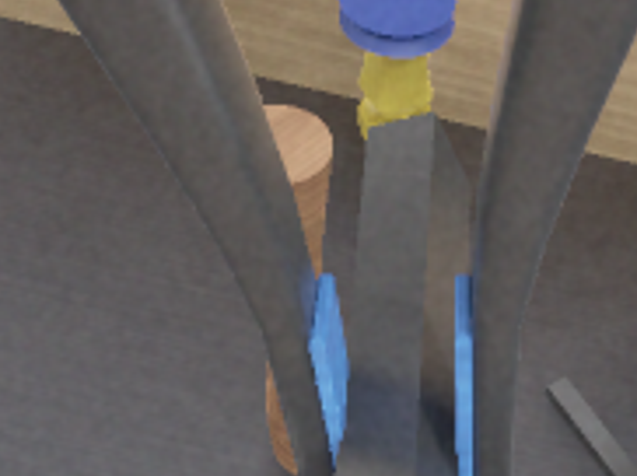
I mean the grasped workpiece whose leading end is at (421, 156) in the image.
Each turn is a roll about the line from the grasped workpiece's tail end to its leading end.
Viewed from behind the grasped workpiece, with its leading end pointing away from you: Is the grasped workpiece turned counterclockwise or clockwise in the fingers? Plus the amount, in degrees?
Counterclockwise, 19 degrees
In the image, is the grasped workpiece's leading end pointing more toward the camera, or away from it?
Away
